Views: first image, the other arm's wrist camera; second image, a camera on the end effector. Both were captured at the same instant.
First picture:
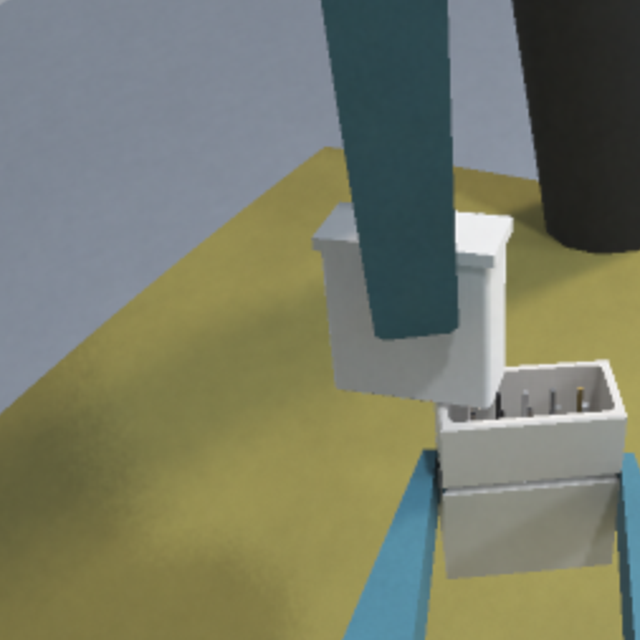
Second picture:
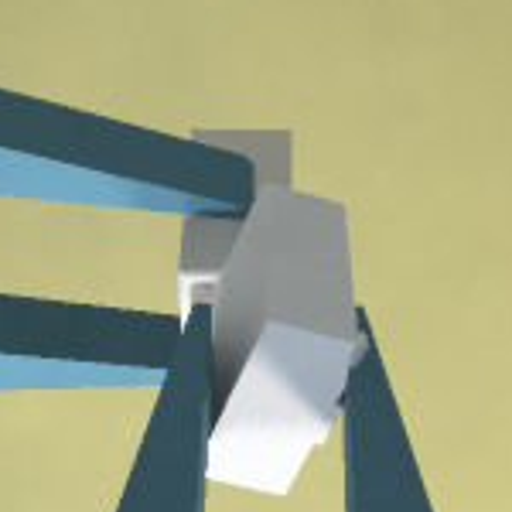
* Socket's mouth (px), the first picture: [527, 392]
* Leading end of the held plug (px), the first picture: [420, 379]
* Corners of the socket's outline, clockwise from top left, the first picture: [442, 375], [601, 364], [616, 410], [448, 423]
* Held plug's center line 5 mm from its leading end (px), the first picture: [418, 351]
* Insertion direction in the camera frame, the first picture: [-0.02, 0.74, 0.67]
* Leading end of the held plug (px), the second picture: [271, 264]
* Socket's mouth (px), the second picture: [235, 352]
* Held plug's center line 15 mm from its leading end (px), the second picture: [274, 347]
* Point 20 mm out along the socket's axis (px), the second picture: [230, 465]
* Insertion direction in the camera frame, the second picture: [0.00, -0.67, 0.75]
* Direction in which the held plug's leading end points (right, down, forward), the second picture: [-0.03, -0.67, 0.75]
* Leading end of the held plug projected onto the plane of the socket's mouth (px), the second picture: [271, 261]
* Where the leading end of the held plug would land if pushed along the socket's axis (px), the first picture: [420, 381]
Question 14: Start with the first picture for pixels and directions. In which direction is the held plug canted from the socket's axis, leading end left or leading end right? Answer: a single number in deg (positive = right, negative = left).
0
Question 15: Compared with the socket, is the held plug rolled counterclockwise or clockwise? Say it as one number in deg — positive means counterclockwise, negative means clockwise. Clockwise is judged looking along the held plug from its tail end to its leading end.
-20
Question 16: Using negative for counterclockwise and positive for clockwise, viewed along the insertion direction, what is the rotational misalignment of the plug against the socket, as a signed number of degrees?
+20°
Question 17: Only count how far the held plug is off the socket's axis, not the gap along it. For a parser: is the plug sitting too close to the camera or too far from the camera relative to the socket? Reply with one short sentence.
It is too far from the camera.
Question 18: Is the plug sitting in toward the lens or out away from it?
out
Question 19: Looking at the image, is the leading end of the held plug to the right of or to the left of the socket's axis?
Left
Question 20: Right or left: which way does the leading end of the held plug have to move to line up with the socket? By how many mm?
Right, 16 mm
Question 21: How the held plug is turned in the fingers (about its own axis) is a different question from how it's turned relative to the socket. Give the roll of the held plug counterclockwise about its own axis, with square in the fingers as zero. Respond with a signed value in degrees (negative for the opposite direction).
-20
